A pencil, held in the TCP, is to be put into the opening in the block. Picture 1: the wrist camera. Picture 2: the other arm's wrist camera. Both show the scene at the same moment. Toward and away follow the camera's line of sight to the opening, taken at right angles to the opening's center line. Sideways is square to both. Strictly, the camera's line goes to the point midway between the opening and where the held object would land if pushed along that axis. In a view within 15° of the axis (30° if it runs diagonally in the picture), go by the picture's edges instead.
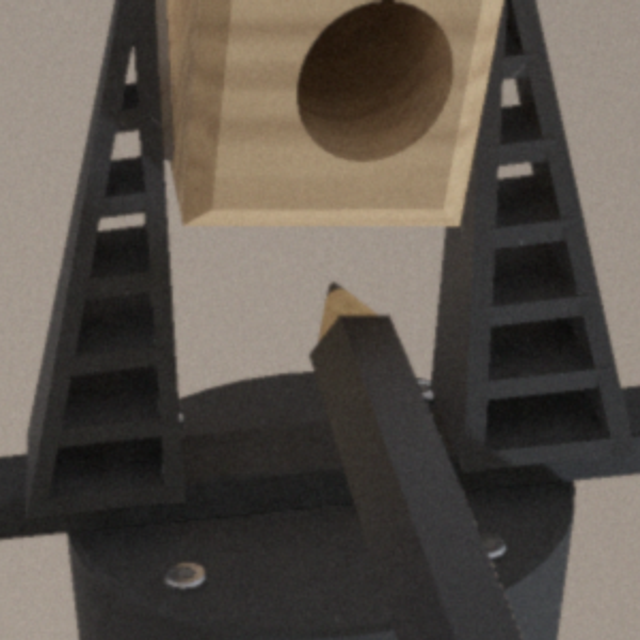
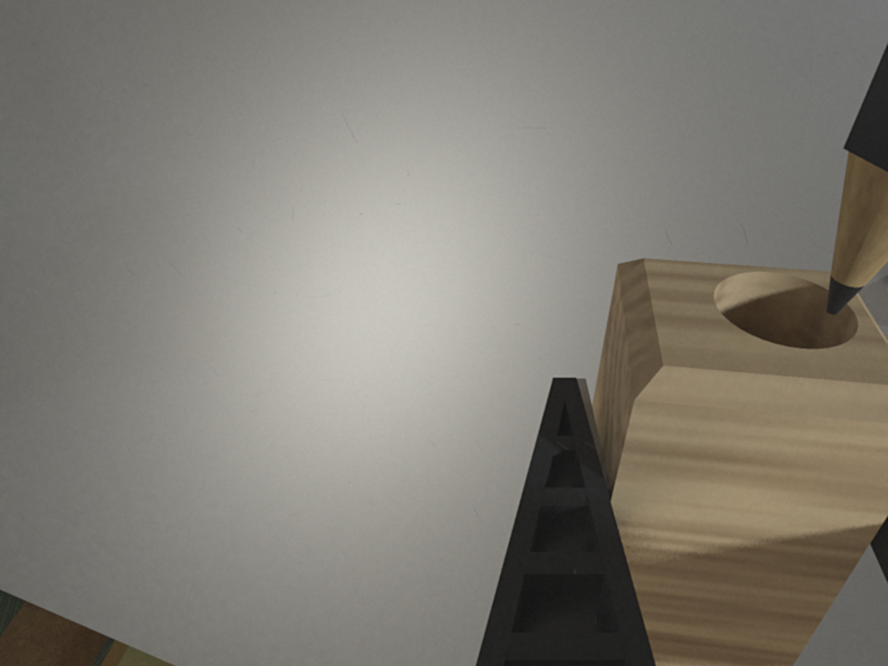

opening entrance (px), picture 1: [374, 83]
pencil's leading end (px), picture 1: [333, 286]
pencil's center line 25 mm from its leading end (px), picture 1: [380, 418]
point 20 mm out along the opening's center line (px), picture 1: [414, 151]
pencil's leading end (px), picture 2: [831, 311]
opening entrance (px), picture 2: [783, 307]
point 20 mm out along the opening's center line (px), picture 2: [852, 123]
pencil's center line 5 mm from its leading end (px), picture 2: [857, 260]
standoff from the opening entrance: 10 mm
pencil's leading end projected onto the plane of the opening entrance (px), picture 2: [792, 403]
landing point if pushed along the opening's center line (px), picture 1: [318, 247]

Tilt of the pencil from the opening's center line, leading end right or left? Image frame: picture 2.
left

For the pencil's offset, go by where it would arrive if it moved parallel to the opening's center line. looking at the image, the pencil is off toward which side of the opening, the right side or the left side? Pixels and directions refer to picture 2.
the right side

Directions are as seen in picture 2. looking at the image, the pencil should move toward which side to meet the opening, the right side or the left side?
the left side

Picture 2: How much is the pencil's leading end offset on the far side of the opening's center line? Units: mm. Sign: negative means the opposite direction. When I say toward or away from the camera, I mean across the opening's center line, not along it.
-15

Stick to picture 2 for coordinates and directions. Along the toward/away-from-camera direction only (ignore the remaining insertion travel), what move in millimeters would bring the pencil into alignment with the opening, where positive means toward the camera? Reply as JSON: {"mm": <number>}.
{"mm": -15}

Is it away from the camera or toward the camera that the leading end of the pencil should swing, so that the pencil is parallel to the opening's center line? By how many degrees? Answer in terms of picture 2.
3° toward

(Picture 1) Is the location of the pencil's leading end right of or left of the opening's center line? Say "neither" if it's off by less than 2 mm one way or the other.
left

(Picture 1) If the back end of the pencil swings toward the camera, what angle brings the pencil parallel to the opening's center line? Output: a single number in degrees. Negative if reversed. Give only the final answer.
3

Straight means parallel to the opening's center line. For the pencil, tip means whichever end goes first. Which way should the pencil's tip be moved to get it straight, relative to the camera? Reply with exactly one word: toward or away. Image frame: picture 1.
away
